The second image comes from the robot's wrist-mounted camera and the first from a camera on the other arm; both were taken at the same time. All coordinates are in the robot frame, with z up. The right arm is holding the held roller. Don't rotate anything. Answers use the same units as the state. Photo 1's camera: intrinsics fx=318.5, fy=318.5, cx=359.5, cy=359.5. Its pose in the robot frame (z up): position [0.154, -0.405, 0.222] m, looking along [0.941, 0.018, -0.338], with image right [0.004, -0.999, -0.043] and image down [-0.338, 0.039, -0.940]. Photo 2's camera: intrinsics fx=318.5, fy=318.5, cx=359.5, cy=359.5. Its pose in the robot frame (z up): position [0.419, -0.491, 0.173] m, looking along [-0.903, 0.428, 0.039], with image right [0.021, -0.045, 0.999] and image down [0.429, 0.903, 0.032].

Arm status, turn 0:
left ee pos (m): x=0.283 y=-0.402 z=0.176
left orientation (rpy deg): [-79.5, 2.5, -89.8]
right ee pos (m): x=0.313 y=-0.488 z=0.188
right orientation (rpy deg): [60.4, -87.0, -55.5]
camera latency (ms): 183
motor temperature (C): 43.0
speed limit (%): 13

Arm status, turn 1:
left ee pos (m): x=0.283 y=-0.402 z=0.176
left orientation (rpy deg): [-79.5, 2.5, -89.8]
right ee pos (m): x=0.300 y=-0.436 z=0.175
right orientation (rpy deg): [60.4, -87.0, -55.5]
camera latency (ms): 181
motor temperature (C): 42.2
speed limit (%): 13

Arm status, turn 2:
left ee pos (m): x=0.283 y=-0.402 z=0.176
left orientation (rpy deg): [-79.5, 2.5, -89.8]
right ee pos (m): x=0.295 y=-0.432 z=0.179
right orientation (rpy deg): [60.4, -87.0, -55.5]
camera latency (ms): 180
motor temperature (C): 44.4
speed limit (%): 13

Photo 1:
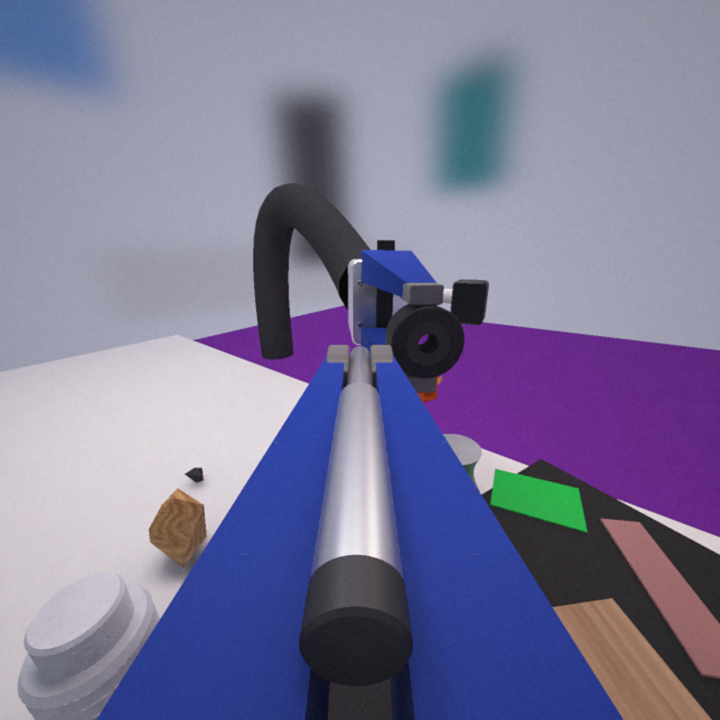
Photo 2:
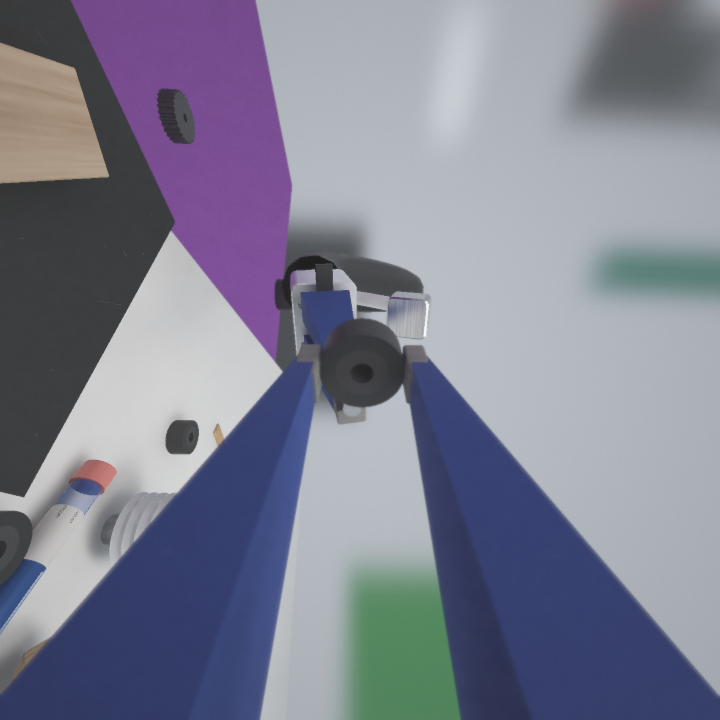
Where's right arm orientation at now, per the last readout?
[60.4, -87.0, -55.5]
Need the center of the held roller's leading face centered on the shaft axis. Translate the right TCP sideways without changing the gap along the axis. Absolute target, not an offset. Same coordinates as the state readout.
x=0.295 y=-0.401 z=0.176
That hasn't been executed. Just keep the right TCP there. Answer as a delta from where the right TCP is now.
x=0.000 y=0.000 z=0.000
